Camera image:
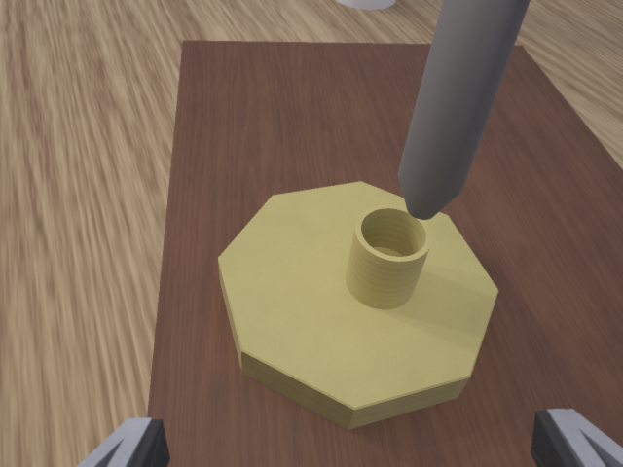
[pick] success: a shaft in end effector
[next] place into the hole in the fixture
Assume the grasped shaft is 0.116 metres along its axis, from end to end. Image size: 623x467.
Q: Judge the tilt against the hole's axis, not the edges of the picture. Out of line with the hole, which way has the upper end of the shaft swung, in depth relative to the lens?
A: Away from the lens
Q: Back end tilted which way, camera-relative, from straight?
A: Away from the camera.
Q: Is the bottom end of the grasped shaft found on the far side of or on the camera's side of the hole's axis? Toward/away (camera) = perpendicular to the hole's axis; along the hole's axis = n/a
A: Far side
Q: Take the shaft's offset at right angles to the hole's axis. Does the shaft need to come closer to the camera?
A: Yes.
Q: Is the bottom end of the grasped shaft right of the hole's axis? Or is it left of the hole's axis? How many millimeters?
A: 8.6 mm right
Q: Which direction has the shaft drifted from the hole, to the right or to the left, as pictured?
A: It has drifted to the right.
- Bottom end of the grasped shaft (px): x=420, y=211
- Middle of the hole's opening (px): x=393, y=231
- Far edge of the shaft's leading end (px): x=422, y=205
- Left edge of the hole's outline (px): x=362, y=222
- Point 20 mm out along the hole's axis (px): x=402, y=199
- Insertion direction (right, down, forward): [-0.08, 0.68, 0.73]
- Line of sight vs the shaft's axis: 58 degrees
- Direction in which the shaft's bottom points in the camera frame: [-0.12, 0.78, 0.61]
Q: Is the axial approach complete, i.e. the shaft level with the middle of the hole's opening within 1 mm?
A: No
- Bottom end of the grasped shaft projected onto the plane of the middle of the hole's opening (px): x=414, y=231
